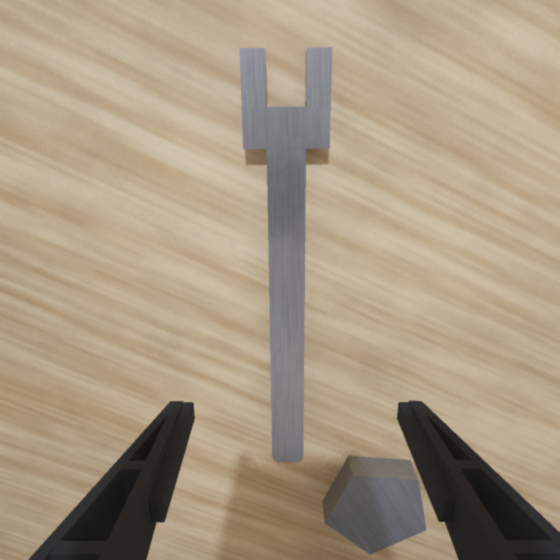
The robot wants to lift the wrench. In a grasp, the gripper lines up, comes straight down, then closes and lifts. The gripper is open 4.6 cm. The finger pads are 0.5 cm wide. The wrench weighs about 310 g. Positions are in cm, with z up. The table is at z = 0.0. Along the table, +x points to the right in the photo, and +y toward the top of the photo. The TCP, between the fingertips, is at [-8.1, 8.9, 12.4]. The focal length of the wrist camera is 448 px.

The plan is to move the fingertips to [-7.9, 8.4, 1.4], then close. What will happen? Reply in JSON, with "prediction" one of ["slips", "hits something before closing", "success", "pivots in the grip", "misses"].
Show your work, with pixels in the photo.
Open fingertips: [243, 277] and [342, 277]
Their height above the table: 1.4 cm
Way in: clear.
Between the pads: nothing. They close 0.4 cm short of it.
Answer: {"prediction": "misses"}

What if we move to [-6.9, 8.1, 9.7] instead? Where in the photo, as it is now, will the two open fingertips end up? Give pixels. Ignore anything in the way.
[256, 376] and [415, 376]

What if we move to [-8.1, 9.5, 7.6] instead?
[219, 305] and [361, 304]

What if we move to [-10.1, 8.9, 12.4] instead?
[107, 410] and [309, 409]

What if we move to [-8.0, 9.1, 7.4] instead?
[226, 314] and [364, 314]

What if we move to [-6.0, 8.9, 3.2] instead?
[283, 280] and [392, 280]

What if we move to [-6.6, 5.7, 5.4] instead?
[268, 374] and [383, 374]

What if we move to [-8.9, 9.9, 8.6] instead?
[190, 305] and [343, 305]

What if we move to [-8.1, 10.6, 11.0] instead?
[200, 316] and [388, 315]
